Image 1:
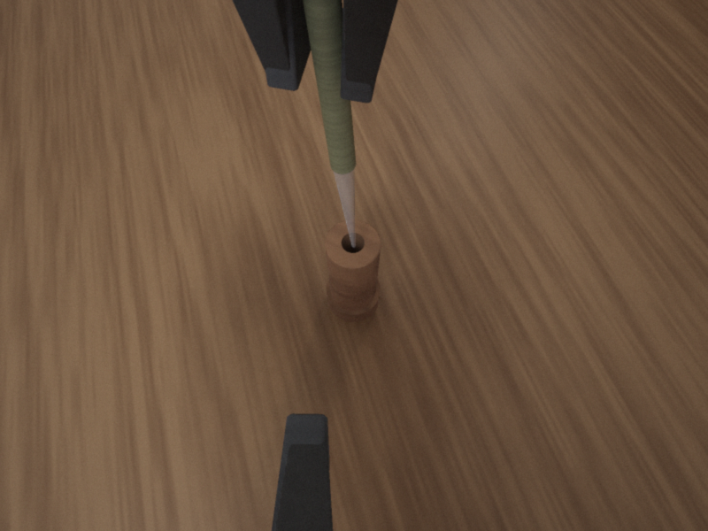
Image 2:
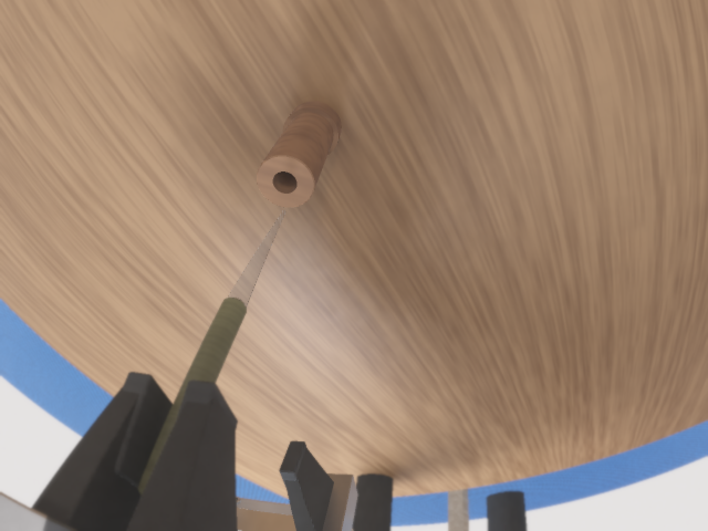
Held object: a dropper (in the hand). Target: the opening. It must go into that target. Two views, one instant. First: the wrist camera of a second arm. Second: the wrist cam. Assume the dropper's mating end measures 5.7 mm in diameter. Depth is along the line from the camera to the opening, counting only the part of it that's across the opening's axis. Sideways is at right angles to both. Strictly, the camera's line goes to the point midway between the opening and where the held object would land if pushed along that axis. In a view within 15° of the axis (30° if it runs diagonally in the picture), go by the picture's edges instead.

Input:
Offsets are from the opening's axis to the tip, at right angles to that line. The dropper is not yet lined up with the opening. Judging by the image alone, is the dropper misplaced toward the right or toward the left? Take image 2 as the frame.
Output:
Toward the right

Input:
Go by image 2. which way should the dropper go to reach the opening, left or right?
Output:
left

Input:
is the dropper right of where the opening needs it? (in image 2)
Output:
yes

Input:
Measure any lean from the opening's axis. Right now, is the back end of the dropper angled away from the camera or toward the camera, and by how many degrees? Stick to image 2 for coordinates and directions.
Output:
Away from the camera, 2 degrees

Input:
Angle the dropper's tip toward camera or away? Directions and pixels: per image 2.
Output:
away

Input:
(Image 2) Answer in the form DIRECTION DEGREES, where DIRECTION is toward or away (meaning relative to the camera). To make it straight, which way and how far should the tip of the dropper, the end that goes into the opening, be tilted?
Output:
away 2

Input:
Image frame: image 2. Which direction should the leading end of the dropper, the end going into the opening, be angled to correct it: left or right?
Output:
left

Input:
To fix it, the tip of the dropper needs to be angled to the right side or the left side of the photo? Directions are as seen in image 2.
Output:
It needs to be angled to the left side.

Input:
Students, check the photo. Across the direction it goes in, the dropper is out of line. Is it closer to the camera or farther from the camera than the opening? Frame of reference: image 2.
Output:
Farther

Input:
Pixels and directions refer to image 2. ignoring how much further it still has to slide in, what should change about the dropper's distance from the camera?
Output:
make it closer
